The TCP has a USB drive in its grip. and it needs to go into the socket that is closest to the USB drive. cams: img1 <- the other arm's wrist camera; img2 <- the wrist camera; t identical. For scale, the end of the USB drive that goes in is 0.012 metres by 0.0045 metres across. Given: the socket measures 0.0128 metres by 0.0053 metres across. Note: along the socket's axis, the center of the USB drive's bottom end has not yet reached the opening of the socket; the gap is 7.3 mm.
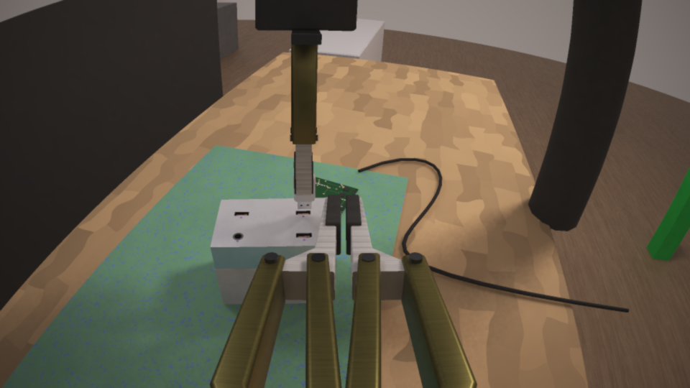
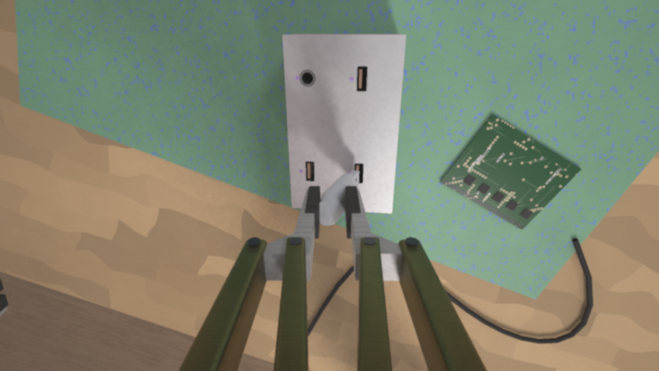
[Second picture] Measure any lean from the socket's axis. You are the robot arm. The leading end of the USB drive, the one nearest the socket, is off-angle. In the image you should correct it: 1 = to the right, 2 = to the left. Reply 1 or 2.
2
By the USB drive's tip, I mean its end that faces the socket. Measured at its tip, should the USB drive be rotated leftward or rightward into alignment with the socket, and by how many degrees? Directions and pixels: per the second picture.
Leftward, 15.7°
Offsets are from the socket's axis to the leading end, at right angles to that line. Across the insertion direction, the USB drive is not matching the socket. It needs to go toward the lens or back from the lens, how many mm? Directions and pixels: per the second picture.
Toward the lens, 1 mm.
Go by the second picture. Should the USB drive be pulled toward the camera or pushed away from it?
pulled
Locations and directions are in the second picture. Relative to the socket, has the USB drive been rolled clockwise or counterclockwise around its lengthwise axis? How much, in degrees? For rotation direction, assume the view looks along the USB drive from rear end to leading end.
0.0°
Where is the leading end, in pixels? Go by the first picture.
[304, 207]
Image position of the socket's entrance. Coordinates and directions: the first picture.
[303, 212]
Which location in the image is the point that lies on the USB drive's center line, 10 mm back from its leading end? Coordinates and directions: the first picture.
[304, 200]
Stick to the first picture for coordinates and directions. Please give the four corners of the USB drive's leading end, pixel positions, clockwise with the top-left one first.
[297, 205], [311, 204], [311, 209], [297, 209]
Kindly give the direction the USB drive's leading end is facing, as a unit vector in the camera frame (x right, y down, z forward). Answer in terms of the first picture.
[-0.07, 0.62, 0.78]
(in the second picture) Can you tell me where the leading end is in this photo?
[355, 180]
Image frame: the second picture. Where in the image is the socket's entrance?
[358, 173]
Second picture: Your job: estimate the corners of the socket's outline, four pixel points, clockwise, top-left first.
[354, 163], [363, 163], [362, 183], [354, 183]
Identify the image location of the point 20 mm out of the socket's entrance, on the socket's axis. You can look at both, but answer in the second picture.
[357, 187]
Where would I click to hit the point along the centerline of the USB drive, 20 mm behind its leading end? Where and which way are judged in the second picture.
[343, 193]
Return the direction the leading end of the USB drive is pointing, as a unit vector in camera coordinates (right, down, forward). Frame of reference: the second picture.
[0.38, -0.36, 0.85]
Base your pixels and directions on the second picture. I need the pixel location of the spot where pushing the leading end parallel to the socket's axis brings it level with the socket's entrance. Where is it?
[356, 175]
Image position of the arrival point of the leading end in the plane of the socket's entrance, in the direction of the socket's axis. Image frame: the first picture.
[304, 213]
